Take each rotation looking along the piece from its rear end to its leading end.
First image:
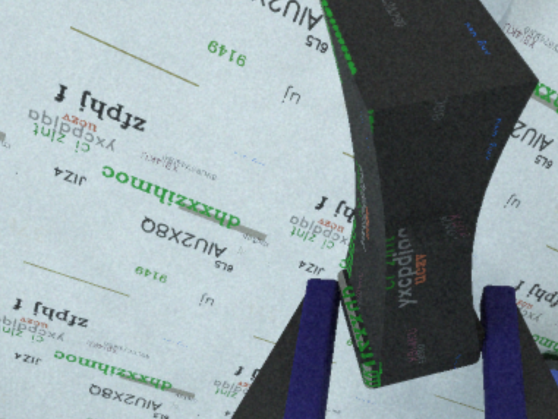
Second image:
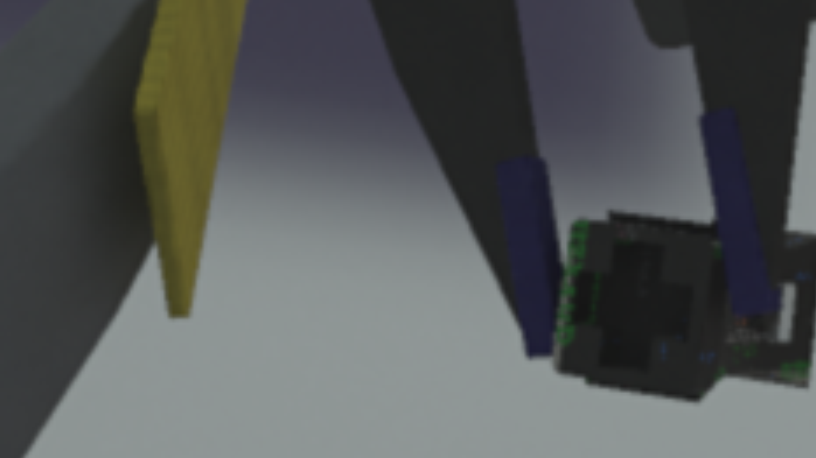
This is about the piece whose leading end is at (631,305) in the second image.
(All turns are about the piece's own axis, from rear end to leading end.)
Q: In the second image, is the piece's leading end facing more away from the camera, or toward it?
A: toward

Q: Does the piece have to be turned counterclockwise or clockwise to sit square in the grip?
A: clockwise

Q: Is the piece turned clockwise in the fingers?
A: no
